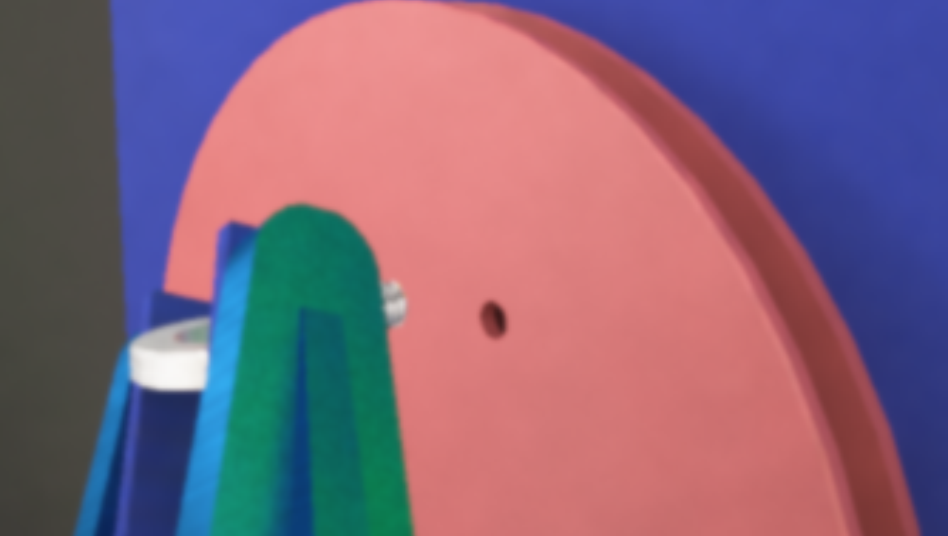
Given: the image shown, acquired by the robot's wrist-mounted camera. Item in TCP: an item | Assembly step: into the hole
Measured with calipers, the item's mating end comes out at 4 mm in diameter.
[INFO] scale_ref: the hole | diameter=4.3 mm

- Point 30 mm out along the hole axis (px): x=265, y=367
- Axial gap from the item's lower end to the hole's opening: 25.9 mm
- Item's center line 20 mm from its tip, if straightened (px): x=185, y=340
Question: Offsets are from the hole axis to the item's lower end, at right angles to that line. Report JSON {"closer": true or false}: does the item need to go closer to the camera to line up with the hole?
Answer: {"closer": false}
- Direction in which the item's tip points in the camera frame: [0.79, -0.06, 0.61]
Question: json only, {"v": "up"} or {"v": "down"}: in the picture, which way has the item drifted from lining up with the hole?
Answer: {"v": "up"}
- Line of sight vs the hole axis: 47°
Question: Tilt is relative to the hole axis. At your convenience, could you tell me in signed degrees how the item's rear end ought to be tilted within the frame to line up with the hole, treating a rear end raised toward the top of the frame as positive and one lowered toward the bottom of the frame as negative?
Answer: +3°
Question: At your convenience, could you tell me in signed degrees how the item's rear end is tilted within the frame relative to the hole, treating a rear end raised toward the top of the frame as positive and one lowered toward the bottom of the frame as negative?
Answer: -3°
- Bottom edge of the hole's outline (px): x=497, y=339
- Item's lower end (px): x=393, y=303
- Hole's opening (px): x=493, y=320
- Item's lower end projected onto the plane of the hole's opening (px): x=593, y=267
